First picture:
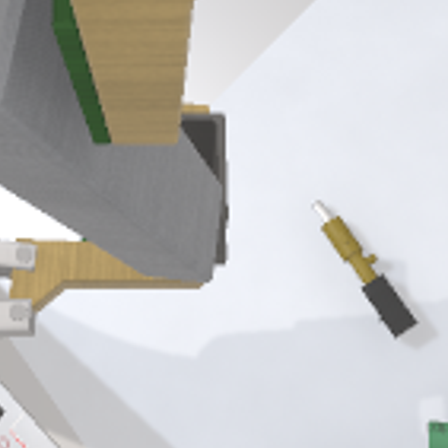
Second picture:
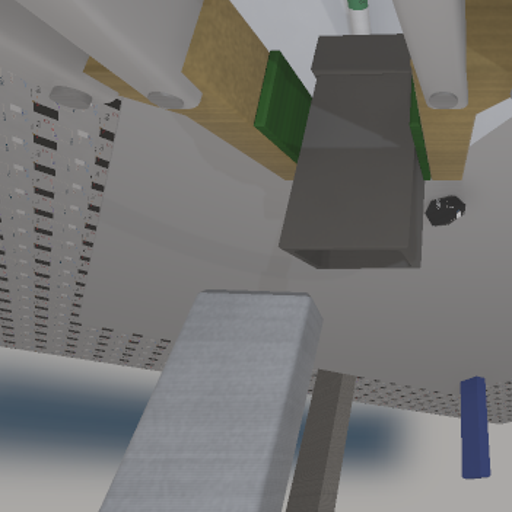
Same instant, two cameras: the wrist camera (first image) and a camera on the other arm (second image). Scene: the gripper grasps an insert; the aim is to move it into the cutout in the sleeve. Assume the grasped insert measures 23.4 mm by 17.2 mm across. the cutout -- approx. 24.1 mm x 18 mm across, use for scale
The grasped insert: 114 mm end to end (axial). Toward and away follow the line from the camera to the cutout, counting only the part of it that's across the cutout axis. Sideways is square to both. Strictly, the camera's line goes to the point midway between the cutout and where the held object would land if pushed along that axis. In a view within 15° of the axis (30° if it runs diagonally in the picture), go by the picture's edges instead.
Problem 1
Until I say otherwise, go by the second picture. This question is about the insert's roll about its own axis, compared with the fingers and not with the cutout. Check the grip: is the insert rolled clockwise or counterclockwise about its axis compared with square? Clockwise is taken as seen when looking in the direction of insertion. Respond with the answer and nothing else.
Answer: clockwise
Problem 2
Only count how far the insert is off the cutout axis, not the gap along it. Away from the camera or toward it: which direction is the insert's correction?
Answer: Toward the camera.
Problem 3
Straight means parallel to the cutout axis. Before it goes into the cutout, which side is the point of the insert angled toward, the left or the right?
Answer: It's angled toward the right.
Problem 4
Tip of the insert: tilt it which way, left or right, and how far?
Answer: 4° to the left
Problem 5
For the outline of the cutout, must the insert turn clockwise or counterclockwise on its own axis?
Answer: counterclockwise
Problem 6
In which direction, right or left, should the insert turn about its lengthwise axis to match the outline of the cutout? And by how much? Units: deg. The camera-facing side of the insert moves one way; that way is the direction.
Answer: left, 8 degrees
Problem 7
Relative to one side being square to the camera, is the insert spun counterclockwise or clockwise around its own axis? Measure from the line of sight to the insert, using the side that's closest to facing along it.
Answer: counterclockwise
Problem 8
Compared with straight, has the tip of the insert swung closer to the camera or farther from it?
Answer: farther
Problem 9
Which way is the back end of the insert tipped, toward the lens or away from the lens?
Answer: Toward the lens
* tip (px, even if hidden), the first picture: [183, 230]
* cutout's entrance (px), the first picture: [183, 163]
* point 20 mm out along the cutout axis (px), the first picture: [183, 139]
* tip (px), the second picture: [267, 303]
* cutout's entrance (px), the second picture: [356, 259]
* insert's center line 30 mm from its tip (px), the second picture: [211, 475]
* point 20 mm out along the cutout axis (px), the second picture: [344, 353]
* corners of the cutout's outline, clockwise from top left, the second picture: [291, 250], [400, 249], [412, 267], [320, 267]
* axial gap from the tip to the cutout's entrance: 9.9 mm
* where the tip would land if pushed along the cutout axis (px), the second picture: [277, 259]
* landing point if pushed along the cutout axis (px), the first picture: [183, 238]
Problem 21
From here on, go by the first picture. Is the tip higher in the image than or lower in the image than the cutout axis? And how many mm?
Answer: lower, 19.4 mm
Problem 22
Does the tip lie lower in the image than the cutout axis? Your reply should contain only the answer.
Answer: yes
